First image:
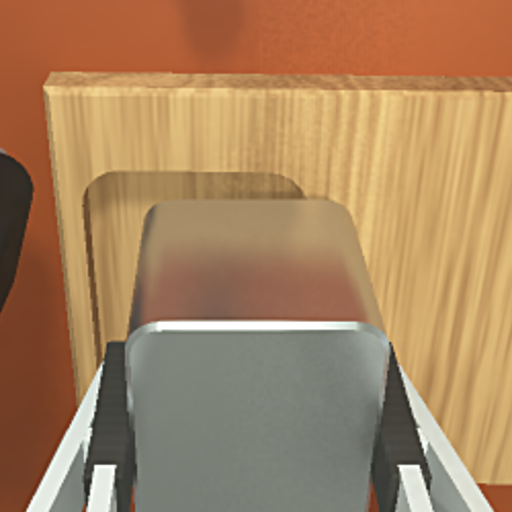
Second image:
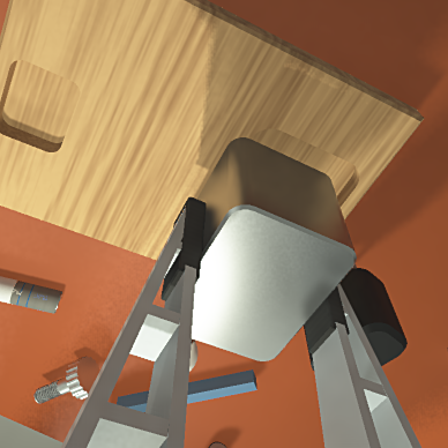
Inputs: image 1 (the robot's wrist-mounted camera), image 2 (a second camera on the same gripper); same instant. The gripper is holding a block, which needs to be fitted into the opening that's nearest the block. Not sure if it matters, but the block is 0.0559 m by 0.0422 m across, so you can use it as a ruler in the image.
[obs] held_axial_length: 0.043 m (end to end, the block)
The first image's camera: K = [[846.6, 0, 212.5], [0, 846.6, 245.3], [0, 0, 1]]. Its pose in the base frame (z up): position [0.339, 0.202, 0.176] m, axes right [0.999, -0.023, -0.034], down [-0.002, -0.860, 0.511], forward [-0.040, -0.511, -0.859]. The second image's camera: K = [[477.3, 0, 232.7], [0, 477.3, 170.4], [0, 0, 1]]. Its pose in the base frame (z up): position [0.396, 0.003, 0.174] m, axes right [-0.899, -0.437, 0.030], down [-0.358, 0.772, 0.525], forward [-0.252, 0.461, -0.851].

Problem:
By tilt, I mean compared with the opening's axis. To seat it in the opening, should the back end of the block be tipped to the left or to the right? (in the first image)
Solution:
left
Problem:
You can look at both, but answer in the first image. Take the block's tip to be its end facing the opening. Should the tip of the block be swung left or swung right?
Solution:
It should be swung right.
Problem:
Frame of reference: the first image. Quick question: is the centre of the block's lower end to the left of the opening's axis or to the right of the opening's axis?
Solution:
Right
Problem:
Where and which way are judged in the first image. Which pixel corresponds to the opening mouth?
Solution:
(195, 295)
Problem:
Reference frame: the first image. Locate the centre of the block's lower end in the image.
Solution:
(245, 313)
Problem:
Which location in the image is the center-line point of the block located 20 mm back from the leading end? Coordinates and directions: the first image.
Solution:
(249, 373)
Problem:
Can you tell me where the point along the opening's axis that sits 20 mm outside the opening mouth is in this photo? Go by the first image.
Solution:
(190, 350)
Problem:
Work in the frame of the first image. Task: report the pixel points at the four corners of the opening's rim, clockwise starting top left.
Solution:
(79, 169), (310, 173), (295, 402), (99, 397)
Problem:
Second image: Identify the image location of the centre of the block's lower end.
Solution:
(250, 212)
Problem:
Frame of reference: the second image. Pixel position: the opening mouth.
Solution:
(275, 207)
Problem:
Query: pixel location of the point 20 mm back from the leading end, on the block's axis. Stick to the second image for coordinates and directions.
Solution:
(252, 246)
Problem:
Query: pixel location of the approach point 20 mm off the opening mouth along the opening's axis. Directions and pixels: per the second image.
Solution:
(281, 239)
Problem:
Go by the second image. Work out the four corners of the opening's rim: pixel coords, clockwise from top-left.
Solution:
(260, 121), (368, 171), (287, 276), (189, 240)
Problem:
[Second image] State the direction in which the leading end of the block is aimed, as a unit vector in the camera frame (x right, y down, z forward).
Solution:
[0.00, -0.51, 0.86]
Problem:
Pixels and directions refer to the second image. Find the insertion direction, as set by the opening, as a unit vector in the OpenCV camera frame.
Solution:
[-0.03, -0.52, 0.85]
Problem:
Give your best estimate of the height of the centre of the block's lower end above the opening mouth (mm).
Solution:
9
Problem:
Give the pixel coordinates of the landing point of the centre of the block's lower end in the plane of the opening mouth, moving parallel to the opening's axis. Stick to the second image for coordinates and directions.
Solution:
(249, 199)
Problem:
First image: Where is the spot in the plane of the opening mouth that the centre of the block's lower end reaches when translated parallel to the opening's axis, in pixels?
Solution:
(245, 291)
